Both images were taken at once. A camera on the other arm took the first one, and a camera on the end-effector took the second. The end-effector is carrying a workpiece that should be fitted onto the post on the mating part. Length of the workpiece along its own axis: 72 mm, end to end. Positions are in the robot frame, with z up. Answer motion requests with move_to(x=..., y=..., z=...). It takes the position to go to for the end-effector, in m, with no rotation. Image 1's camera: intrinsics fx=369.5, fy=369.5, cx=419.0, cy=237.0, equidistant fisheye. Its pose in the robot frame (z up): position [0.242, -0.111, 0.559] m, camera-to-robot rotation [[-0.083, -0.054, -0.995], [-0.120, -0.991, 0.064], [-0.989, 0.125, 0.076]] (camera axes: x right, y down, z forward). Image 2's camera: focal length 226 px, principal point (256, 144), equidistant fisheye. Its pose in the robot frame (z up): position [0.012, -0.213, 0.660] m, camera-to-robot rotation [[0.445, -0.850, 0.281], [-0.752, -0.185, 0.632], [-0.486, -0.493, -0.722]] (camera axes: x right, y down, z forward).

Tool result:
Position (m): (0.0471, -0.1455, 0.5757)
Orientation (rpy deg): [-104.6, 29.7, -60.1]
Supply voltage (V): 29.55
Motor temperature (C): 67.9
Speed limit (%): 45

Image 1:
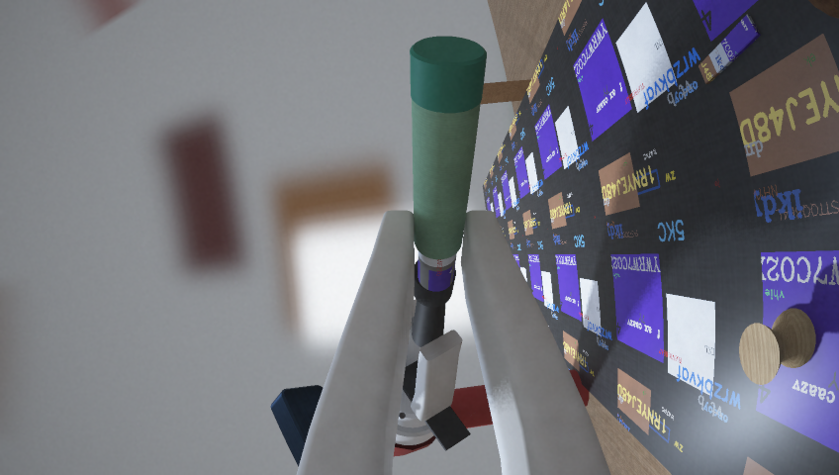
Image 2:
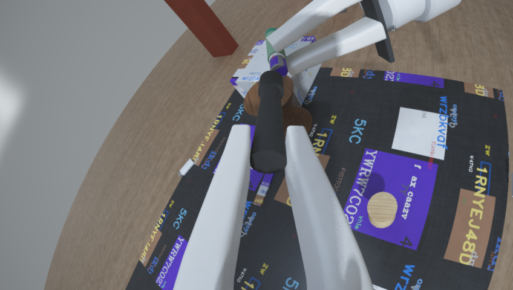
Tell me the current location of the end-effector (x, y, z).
(0.0471, -0.1455, 0.5757)
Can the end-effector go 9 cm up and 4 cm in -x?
move_to(x=0.0071, y=-0.1455, z=0.6657)
